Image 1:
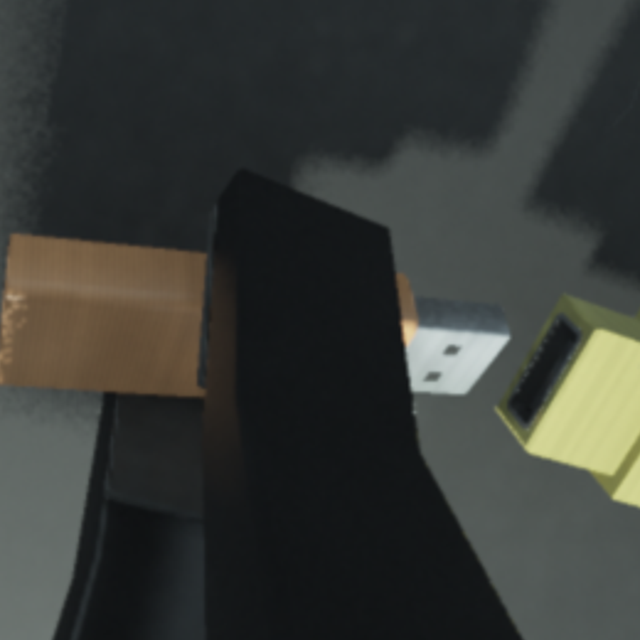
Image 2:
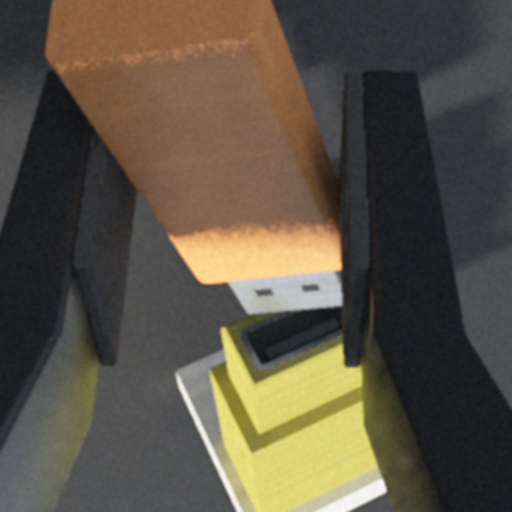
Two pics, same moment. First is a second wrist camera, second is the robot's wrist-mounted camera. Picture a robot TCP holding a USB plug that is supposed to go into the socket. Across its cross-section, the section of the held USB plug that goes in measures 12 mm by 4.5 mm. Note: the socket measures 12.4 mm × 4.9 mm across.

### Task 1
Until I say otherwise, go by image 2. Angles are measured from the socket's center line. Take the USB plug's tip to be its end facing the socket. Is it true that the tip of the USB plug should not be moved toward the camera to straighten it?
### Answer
No

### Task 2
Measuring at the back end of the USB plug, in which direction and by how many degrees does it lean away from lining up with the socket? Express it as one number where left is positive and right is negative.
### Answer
+10.8°

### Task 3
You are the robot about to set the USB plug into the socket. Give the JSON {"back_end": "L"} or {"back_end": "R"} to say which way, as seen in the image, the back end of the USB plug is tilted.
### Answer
{"back_end": "L"}

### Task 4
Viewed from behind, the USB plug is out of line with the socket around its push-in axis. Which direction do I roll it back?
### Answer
Counterclockwise

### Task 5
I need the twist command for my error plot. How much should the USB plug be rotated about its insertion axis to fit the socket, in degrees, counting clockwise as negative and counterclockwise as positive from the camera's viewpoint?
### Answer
26.5°

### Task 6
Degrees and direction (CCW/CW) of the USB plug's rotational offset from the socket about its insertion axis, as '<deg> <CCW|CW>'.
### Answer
26.5 CW
